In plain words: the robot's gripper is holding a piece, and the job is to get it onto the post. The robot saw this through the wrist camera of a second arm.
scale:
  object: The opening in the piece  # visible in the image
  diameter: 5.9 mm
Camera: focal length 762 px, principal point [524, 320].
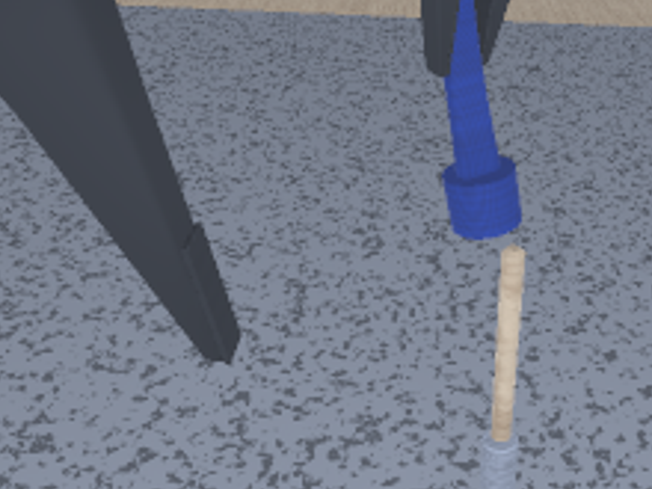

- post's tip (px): [513, 248]
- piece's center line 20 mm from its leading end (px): [473, 139]
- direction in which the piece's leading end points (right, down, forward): [0.12, 0.82, 0.56]
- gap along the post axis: 3.6 mm
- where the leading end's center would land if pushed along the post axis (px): [486, 236]
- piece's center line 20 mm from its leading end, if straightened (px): [490, 139]

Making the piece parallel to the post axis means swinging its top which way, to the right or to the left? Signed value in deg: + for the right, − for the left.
11

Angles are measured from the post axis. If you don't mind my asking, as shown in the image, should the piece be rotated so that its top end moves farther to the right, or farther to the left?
Its top end should move 11° farther to the right.

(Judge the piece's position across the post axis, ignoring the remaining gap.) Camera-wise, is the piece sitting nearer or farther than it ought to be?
farther

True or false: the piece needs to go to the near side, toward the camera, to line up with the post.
True
